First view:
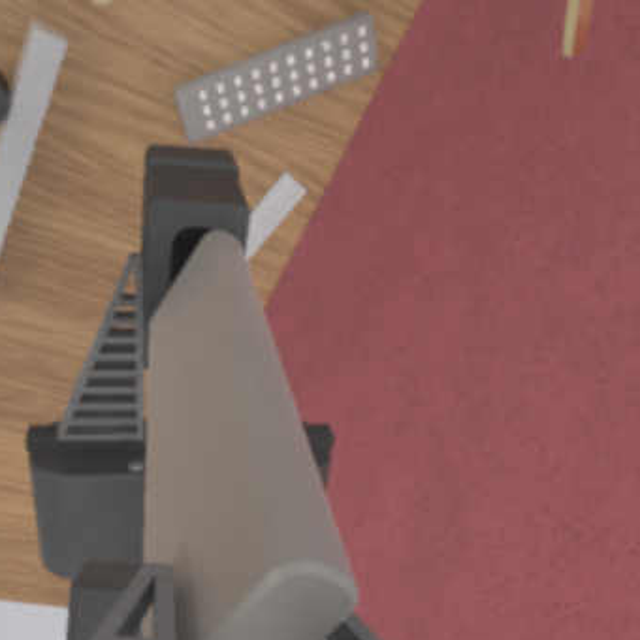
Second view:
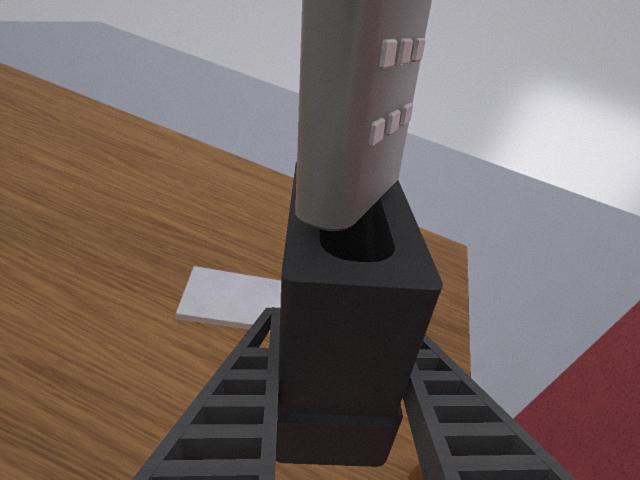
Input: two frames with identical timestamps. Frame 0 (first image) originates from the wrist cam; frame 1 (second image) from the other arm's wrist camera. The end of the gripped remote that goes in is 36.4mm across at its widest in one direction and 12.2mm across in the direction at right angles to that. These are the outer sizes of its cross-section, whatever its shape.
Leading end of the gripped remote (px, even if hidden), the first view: (194, 289)
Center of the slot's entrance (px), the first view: (193, 293)
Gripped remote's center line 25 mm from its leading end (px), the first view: (198, 323)
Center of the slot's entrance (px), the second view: (351, 208)
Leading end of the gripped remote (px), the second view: (352, 196)
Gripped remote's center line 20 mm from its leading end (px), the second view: (364, 101)
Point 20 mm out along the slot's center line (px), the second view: (365, 116)
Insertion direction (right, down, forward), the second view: [-0.08, 0.82, 0.57]
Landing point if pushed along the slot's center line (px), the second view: (351, 204)
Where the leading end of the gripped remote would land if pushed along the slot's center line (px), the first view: (194, 286)

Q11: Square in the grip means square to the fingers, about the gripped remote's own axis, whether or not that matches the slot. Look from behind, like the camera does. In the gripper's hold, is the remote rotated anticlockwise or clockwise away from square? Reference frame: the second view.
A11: It's rotated clockwise by 28.1 degrees.

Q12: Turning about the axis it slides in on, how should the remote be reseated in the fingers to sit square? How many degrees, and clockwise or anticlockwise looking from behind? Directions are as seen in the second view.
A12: 28.1 degrees anticlockwise

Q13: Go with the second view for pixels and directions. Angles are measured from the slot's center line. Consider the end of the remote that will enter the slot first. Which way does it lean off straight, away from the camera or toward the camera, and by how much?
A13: Toward the camera, 2.6°

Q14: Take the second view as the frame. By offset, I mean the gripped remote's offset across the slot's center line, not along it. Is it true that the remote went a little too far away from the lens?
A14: Yes

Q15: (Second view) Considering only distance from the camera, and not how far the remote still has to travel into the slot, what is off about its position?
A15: It is too far from the camera

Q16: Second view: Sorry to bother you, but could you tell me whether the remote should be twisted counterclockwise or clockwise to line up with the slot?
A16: Counterclockwise

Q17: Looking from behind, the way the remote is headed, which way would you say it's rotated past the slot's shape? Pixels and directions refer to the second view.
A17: Clockwise.

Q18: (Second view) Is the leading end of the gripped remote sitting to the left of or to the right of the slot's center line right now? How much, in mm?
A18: 0 mm

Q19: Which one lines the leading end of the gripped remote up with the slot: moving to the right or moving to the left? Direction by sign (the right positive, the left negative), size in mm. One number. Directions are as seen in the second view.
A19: 0

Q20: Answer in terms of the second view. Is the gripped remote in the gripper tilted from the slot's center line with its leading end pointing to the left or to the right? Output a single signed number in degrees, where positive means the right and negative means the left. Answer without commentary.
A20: 1.5

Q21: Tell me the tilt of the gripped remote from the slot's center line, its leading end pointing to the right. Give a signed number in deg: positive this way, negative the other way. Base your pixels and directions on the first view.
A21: 0.4

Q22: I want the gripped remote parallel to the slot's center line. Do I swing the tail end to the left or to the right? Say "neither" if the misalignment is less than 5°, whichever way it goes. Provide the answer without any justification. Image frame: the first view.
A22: neither
